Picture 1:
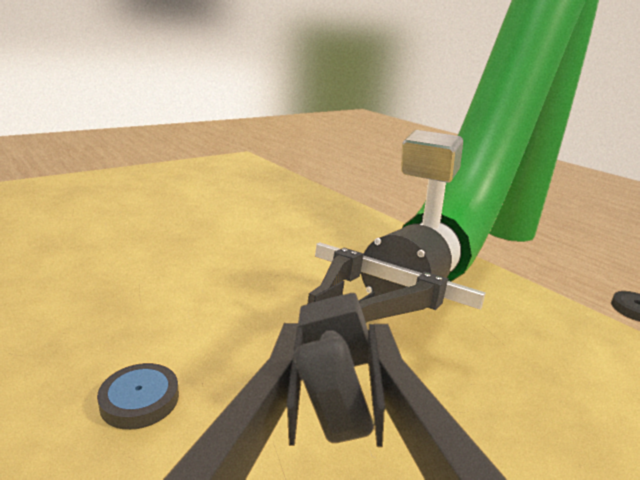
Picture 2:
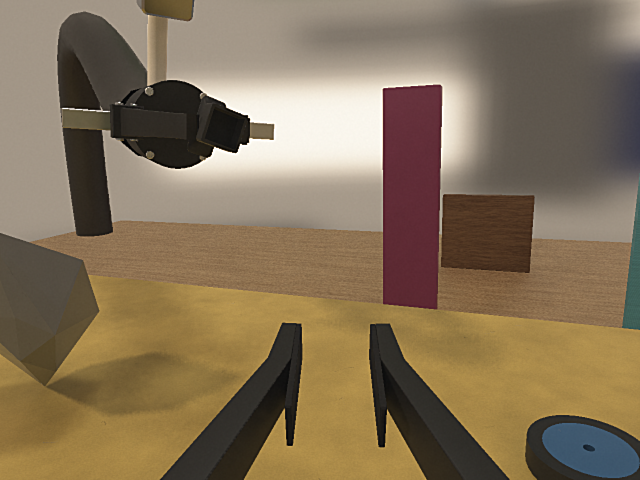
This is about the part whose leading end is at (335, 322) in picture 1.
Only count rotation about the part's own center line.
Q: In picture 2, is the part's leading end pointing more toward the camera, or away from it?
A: toward
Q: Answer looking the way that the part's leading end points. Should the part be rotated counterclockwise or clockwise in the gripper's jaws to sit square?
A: clockwise
